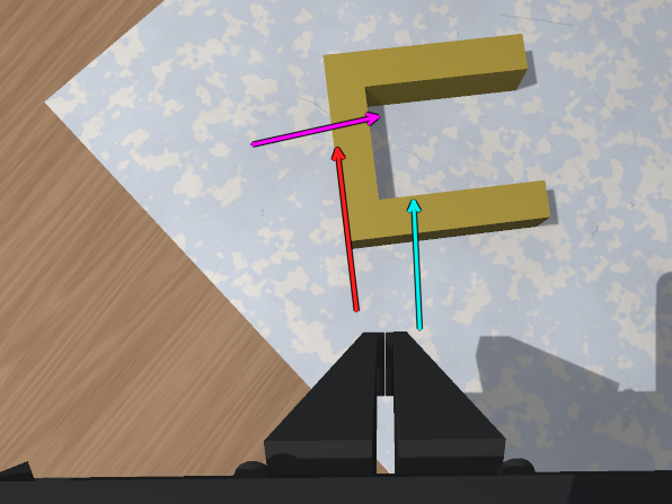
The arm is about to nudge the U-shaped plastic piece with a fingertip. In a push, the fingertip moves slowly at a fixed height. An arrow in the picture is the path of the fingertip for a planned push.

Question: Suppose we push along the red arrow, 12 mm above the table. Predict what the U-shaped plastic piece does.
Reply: It slides, and turns clockwise by about 30° (seen from above).
